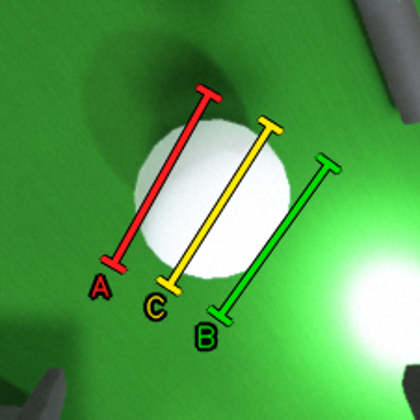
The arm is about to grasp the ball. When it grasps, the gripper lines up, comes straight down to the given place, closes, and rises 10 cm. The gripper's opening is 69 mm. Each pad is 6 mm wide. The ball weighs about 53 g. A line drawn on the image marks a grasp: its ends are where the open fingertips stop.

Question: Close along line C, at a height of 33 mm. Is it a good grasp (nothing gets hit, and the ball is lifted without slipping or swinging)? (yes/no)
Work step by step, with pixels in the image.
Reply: Open fingertips: (169, 285) and (270, 125)
Way in: clear.
The fingers overlap it by 22 mm from their tips.
Width at the pads: 53 mm
Once gripped, the pads press on it about 10° from head-on.
Weight: about 53 g
Center of mass: (211, 201), 2 mm horizontally from the middle of where it's gripped
The pads can hold that.
Answer: yes
